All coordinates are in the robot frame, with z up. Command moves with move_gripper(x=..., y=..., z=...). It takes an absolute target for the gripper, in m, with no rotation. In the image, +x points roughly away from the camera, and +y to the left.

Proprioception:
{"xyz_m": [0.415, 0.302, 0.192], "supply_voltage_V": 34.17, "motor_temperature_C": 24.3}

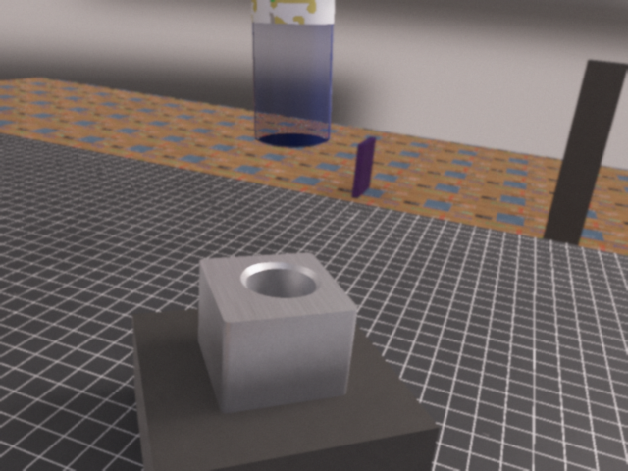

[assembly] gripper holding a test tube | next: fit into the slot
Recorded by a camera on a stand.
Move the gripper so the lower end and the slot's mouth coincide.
move_gripper(x=0.412, y=0.302, z=0.135)
